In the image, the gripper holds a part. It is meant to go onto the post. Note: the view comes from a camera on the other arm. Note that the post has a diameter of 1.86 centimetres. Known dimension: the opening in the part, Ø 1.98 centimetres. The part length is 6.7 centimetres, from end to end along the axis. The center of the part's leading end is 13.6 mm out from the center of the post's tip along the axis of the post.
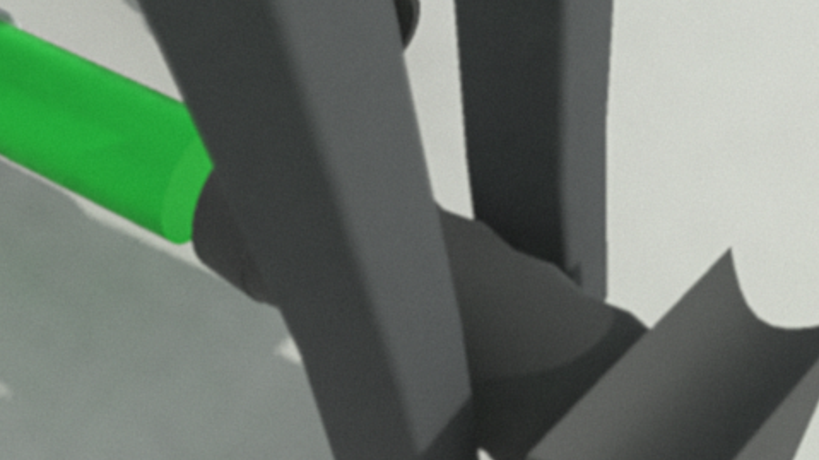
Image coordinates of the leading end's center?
(254, 189)

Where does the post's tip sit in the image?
(202, 184)

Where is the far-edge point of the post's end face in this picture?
(228, 196)

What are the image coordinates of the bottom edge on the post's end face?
(173, 244)

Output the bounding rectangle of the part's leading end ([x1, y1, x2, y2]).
[189, 108, 314, 267]

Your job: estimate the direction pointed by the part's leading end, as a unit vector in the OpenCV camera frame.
[-0.71, -0.47, 0.52]

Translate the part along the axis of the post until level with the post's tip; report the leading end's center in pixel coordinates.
(168, 149)

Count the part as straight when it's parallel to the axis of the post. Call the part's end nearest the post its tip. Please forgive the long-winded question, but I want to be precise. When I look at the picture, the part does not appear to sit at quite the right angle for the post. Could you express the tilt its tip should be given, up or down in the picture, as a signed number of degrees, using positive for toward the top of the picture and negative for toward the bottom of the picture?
-7°

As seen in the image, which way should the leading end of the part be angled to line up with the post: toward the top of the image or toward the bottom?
bottom

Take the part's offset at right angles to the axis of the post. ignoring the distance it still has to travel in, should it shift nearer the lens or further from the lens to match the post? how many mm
further from the lens, 13 mm

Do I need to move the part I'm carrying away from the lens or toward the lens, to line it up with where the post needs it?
I need to move it away from the lens.

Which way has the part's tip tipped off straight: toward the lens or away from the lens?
Away from the lens, by 6°.
